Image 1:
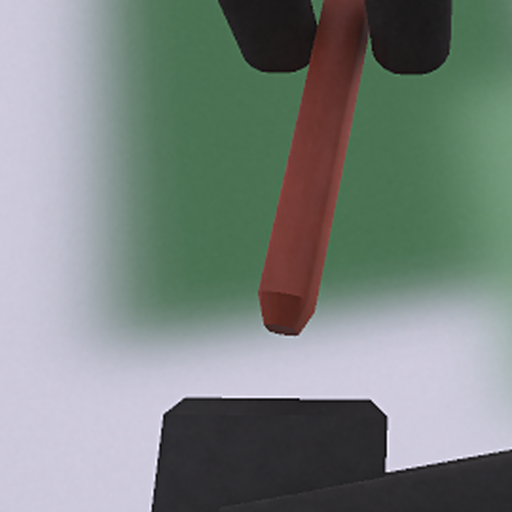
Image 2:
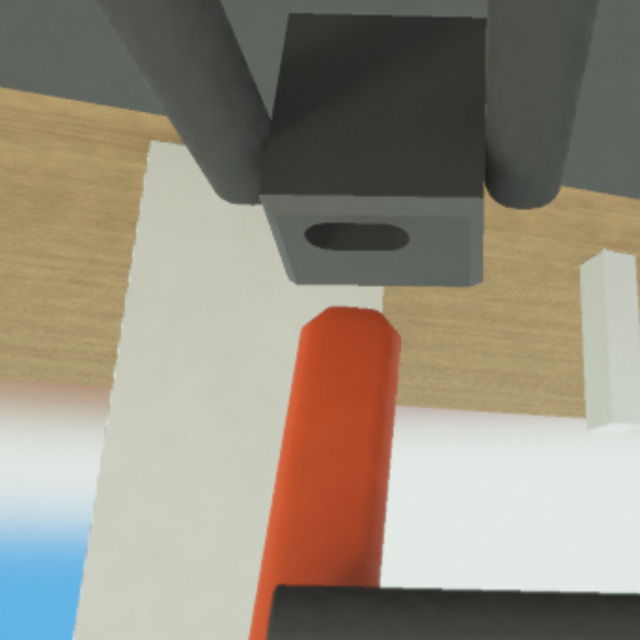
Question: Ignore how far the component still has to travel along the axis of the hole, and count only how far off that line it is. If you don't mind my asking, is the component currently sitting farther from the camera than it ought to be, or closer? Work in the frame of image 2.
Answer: farther

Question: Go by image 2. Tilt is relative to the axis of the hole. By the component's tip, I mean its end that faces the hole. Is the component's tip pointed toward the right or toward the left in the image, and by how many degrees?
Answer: Toward the right, 2°

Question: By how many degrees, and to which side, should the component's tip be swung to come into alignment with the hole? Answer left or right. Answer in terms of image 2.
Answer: 2 degrees, left

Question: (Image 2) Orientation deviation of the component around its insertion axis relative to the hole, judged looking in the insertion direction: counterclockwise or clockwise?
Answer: clockwise

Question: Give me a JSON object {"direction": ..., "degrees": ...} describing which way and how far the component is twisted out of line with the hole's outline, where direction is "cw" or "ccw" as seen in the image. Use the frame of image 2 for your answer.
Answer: {"direction": "cw", "degrees": 8}

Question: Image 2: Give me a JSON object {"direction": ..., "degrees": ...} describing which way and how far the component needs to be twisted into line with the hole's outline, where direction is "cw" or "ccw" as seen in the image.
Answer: {"direction": "ccw", "degrees": 8}

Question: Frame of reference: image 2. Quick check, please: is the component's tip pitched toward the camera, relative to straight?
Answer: No

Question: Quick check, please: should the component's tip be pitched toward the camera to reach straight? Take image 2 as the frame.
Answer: Yes

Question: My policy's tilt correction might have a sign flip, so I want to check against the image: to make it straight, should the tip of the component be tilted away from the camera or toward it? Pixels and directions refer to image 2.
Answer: The tip should be tilted toward the camera.

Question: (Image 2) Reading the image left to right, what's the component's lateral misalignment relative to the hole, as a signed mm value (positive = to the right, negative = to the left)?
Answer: +0.7 mm

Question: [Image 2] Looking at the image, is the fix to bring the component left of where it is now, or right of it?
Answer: The fix is to bring it left.

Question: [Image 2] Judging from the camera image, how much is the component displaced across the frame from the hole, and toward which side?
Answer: 0.7 mm toward the right
